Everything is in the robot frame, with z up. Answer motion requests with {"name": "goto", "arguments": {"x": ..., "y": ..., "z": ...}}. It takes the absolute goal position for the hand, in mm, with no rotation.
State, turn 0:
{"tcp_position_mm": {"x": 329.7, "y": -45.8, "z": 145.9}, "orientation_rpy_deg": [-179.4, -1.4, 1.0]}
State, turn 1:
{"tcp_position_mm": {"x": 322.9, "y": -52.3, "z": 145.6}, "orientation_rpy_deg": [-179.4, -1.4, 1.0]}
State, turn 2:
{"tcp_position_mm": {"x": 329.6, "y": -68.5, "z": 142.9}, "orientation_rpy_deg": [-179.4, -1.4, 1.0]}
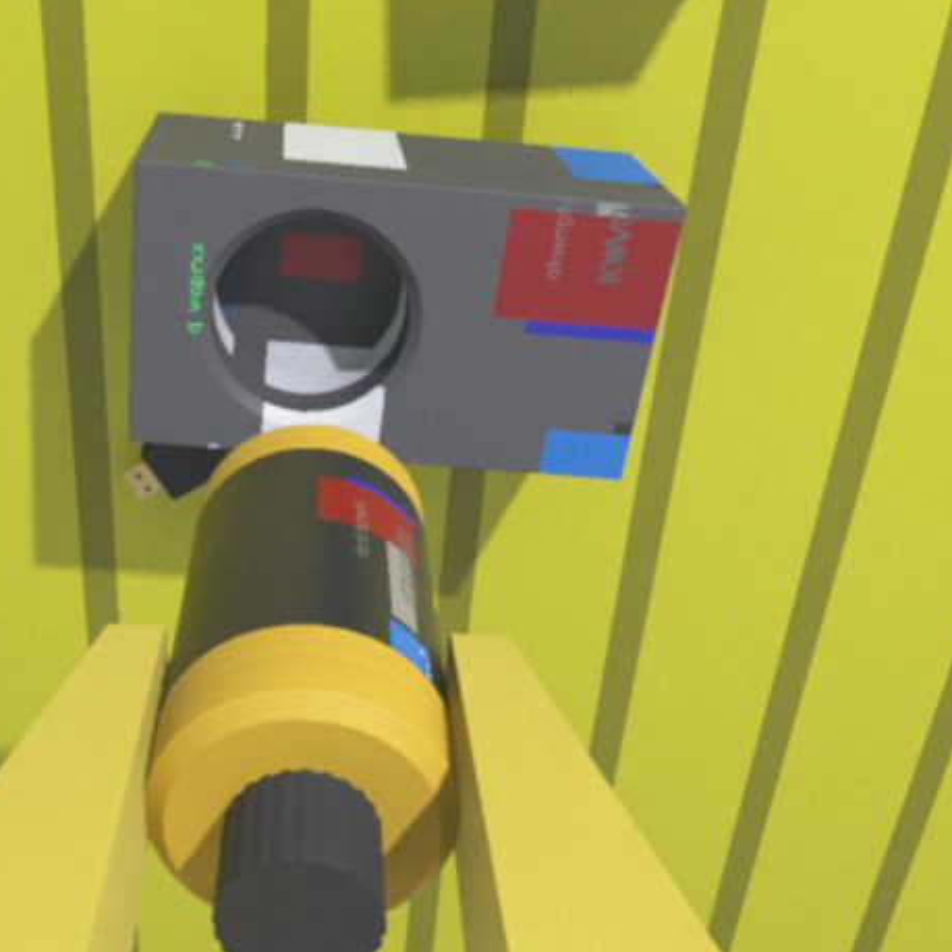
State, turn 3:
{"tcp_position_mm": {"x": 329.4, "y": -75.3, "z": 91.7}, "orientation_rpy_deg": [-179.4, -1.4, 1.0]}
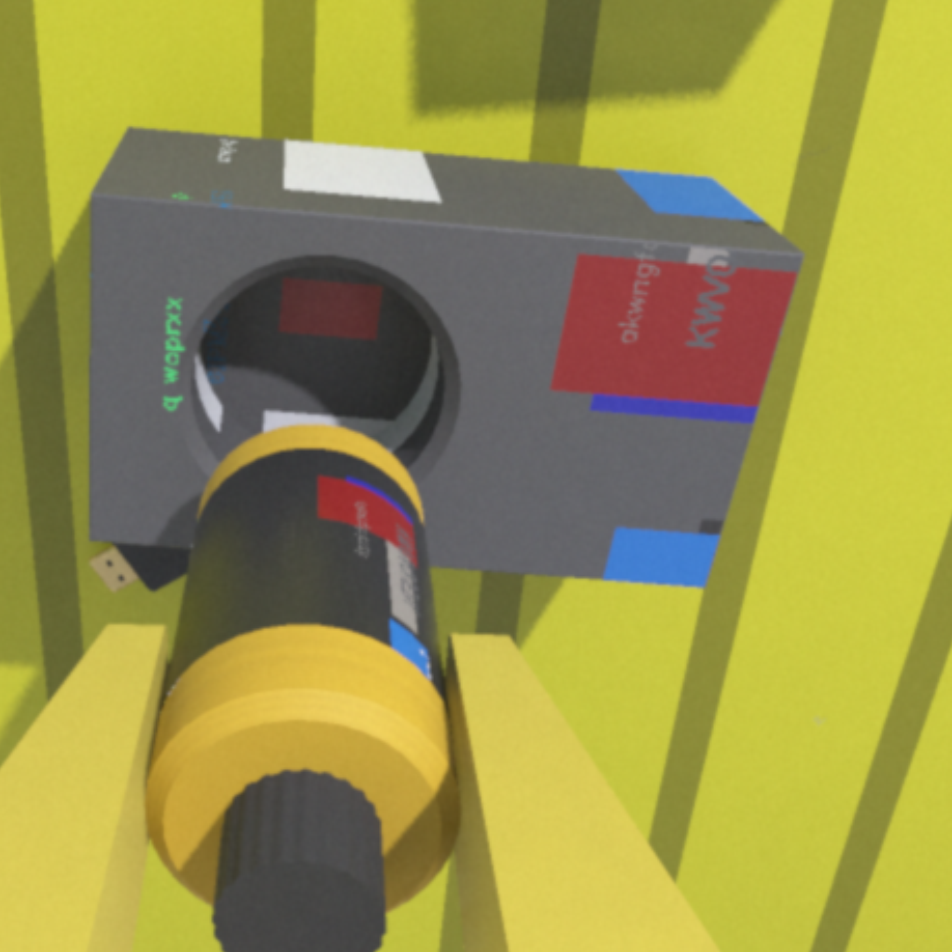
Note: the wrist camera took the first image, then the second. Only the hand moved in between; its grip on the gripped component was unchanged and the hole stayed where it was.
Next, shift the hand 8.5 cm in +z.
{"name": "goto", "arguments": {"x": 329.4, "y": -75.3, "z": 176.7}}
